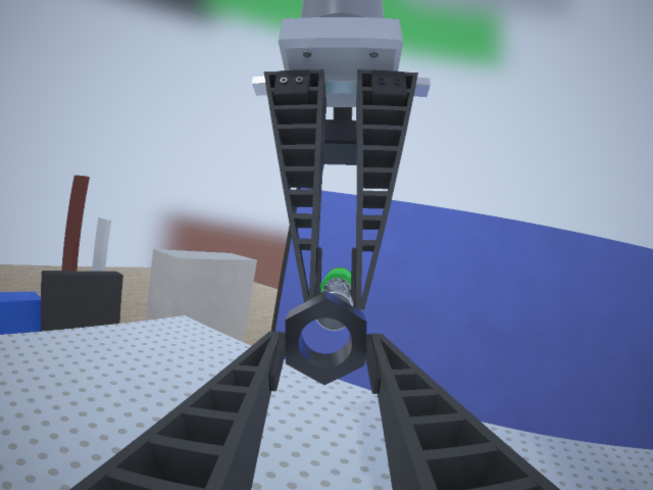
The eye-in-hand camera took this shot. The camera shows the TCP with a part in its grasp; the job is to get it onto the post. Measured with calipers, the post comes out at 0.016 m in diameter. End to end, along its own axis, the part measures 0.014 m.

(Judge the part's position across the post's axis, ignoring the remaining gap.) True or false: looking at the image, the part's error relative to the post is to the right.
False
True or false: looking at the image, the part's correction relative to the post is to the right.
True
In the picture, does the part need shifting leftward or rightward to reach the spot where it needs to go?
It needs shifting rightward.
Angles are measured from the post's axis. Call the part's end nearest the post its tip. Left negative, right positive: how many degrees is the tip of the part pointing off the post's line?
-3.0°
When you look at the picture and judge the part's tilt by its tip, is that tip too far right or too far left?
The tip is too far left.
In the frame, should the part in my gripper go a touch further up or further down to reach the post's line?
up
